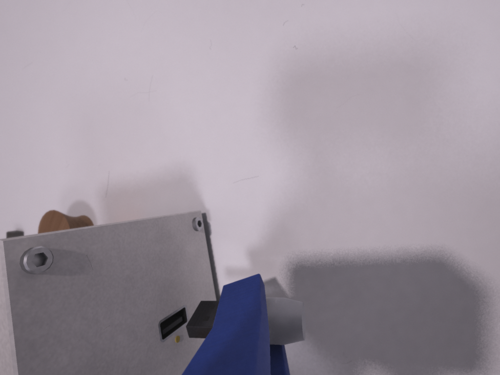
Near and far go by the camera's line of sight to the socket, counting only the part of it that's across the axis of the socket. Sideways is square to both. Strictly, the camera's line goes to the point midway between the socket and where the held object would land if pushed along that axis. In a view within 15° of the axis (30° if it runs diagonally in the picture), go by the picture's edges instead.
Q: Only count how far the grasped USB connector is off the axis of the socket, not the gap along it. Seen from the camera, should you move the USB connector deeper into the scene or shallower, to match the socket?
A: Shallower
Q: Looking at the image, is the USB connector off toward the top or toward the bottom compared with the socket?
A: It's off toward the top of the image.
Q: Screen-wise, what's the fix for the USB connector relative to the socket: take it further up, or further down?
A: Take it further down on the screen.
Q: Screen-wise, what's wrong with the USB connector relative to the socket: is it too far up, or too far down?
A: It's too far up on the screen.
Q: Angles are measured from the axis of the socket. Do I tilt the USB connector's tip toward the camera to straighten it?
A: No.
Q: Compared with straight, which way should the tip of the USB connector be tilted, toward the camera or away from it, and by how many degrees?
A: Away from the camera, 10°
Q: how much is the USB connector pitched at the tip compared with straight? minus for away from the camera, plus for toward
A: +10°
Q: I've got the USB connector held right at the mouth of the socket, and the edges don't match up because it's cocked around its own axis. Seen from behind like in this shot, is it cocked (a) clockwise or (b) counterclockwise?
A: b
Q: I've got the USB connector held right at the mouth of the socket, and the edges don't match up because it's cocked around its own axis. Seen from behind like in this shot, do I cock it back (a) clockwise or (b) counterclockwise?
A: a
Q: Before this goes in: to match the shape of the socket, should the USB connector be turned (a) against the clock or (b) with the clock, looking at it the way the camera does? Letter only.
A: b
